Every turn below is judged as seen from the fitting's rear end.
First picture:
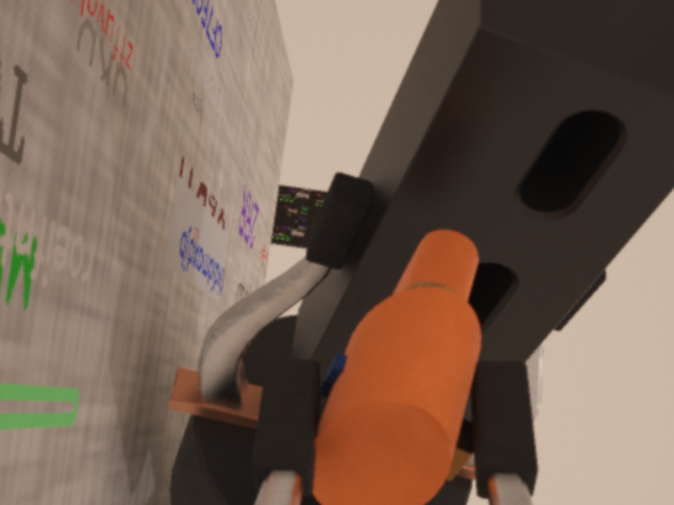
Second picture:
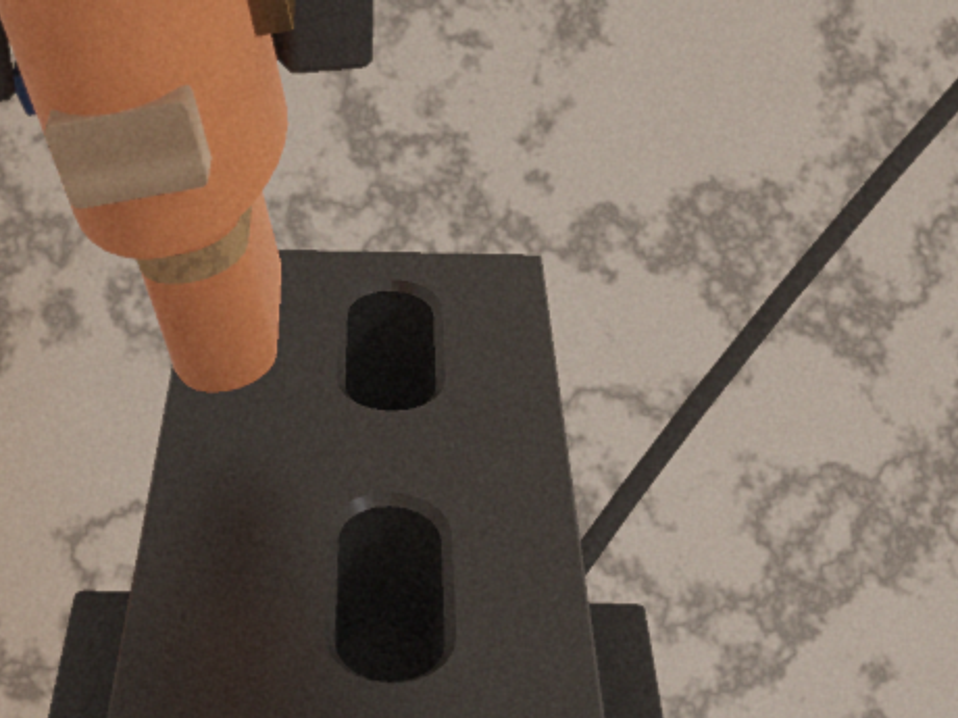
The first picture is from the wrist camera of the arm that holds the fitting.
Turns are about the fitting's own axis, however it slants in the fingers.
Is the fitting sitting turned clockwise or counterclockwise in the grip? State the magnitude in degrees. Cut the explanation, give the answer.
Clockwise, 19°

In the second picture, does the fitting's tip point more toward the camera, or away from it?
Away

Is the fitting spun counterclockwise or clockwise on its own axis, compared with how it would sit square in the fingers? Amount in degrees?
Clockwise, 19°
